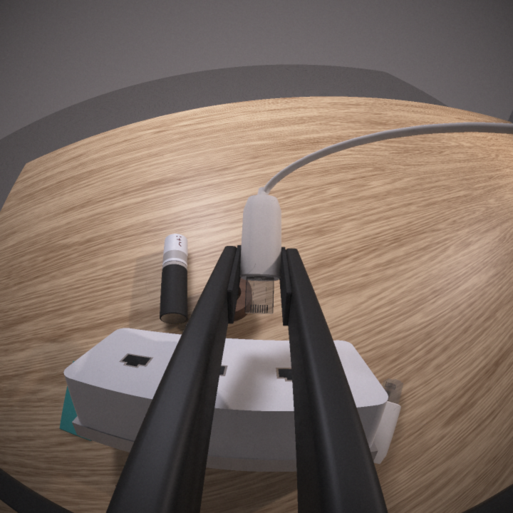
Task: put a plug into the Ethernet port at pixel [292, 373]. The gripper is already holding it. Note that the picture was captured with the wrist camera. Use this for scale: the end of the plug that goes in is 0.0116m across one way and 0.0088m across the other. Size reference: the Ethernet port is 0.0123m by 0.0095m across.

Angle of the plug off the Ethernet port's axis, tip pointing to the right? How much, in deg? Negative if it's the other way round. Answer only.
2
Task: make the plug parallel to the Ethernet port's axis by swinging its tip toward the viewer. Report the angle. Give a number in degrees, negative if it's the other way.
-22
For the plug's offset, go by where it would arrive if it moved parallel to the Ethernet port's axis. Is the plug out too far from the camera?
Yes
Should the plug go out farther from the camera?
No
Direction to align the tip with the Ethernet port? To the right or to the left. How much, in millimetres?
16.1 mm right
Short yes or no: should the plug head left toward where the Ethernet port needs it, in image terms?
No
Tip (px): (258, 313)
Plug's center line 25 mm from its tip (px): (260, 255)
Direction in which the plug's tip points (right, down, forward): [-0.04, 0.96, -0.27]
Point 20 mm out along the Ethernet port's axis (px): (296, 332)
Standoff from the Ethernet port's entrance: 26.4 mm
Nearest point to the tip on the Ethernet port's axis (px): (297, 318)
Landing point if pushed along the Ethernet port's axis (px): (256, 367)
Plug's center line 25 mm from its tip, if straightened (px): (261, 254)
